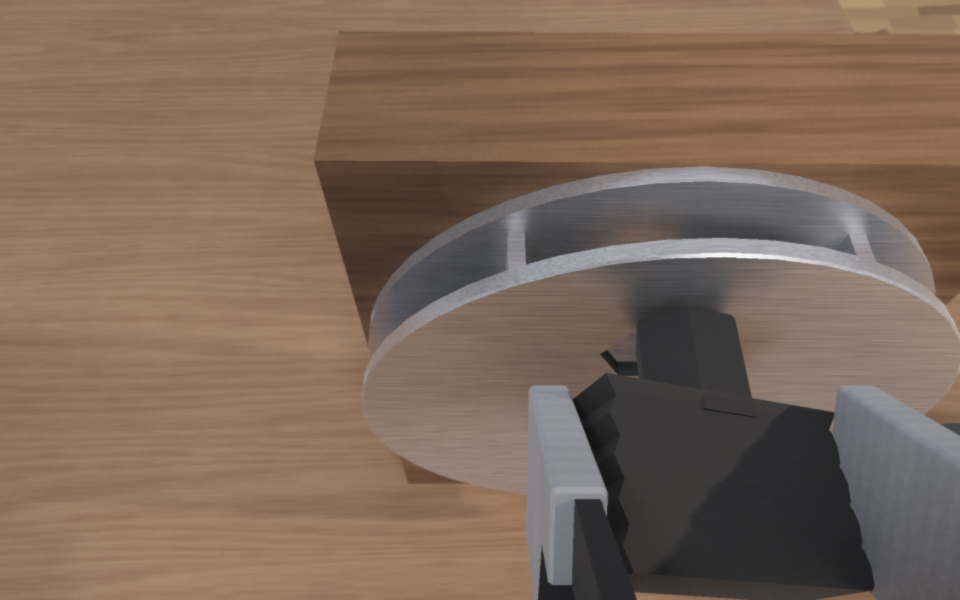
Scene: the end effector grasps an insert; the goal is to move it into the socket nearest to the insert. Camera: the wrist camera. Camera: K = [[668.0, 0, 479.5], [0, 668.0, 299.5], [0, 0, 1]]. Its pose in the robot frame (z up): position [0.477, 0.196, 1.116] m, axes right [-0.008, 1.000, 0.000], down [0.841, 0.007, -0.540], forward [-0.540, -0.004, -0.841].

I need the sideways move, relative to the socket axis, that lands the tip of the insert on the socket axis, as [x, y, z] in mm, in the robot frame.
[0.0, -1.7, -12.9]
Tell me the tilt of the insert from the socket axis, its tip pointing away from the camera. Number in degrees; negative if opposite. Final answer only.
-2
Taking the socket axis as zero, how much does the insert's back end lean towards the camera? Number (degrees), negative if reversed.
-2
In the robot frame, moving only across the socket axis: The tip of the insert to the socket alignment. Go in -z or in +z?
-z
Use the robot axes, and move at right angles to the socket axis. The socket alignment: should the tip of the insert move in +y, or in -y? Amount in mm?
-y, 1.7 mm
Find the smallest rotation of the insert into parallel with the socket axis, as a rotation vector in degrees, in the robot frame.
[0, -2, 0]
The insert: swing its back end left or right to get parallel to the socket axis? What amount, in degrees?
Right, 1°
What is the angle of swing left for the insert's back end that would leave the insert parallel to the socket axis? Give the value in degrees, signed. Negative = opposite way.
-1
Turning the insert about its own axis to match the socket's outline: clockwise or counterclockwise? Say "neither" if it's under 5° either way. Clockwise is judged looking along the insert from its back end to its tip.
Counterclockwise
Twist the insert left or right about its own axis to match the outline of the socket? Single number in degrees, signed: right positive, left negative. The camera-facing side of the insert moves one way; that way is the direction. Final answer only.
-20
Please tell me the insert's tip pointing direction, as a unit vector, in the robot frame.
[-1.00, 0.00, 0.03]
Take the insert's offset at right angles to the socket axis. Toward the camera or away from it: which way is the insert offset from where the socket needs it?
Toward
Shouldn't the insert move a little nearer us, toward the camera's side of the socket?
No
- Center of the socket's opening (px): (654, 354)
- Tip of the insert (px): (682, 330)
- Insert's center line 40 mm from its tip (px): (723, 576)
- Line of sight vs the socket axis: 63°
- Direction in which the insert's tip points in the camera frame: [0.01, -0.86, 0.51]
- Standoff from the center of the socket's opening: 2.1 mm
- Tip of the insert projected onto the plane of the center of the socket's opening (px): (680, 320)
